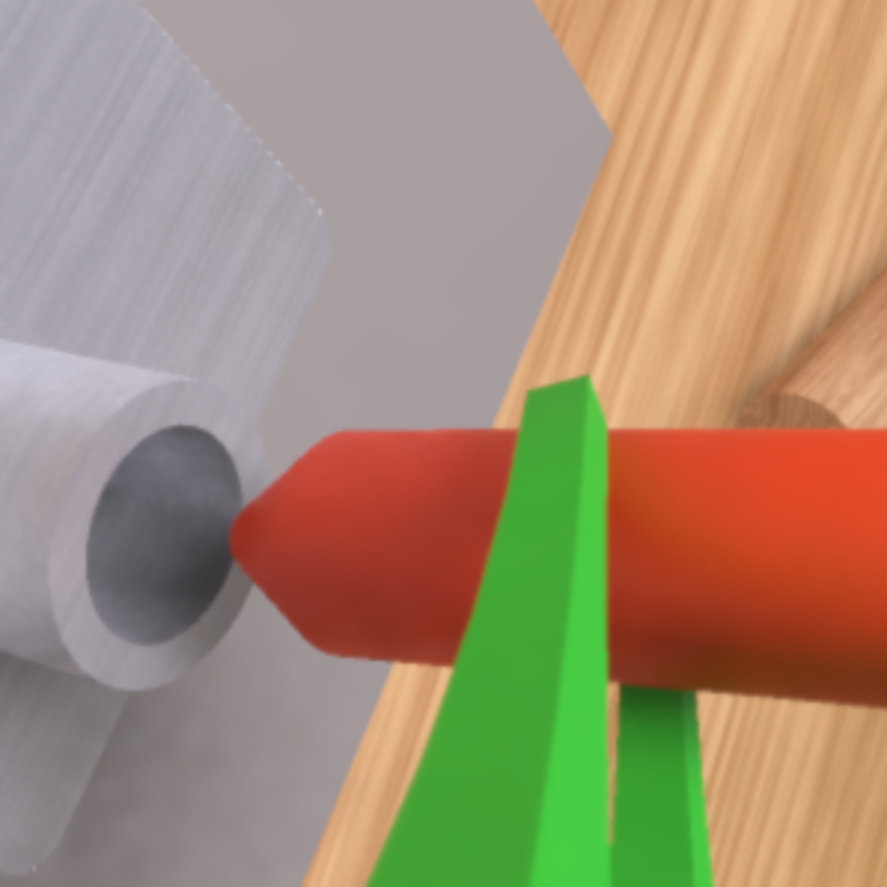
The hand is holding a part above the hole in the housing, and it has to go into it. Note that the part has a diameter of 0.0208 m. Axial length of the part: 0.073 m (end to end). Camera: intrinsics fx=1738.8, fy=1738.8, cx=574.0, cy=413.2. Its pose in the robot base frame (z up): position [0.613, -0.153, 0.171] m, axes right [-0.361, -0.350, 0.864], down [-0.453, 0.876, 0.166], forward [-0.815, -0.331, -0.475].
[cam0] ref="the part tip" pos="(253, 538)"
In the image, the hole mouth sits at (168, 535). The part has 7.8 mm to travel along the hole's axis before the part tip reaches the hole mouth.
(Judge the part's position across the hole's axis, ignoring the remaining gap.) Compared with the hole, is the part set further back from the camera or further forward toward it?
Further back

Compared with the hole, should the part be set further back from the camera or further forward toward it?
Further forward

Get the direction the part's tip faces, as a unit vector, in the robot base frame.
[-0.16, 0.11, -0.98]
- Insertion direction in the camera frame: [-0.86, -0.17, 0.47]
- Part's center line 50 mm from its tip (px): (710, 559)

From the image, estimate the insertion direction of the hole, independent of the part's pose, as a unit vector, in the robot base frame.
[0.00, 0.00, -1.00]

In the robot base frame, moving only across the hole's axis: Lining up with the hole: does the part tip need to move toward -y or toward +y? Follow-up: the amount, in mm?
+y, 2.4 mm
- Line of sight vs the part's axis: 46°
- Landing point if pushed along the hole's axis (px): (191, 522)
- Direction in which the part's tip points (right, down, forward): [-0.83, 0.01, 0.56]

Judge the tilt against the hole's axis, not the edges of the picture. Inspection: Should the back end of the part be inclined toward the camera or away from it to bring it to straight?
The back end should be inclined 7° away from the camera.
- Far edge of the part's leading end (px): (276, 543)

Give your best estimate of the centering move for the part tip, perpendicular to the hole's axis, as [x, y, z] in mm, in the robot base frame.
[2.2, 2.4, 0.0]
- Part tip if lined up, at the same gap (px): (231, 552)
